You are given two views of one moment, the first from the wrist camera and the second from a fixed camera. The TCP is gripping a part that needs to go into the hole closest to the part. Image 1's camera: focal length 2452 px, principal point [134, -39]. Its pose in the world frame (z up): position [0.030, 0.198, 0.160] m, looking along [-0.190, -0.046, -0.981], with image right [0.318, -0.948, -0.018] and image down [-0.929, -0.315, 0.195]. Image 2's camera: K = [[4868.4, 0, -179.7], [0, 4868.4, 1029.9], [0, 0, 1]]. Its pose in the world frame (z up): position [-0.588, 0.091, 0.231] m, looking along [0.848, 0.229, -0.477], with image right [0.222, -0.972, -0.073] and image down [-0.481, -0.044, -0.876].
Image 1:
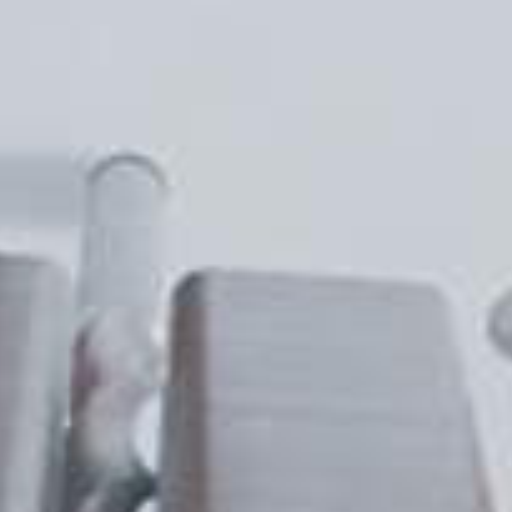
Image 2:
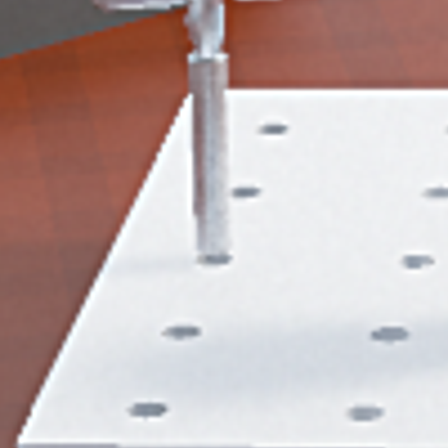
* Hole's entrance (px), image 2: [213, 259]
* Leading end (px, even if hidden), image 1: [126, 197]
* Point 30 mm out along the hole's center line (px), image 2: [205, 27]
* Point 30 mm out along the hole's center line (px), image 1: [113, 375]
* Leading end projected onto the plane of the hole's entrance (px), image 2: [214, 259]
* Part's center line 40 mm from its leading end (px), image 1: [109, 463]
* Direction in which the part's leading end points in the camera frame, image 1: [0.02, -0.19, 0.98]
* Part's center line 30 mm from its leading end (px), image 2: [205, 18]
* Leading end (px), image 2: [213, 251]
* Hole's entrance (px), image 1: [126, 193]
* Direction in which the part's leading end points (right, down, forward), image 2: [0.07, 0.88, 0.47]
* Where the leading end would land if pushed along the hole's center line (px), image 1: [127, 192]
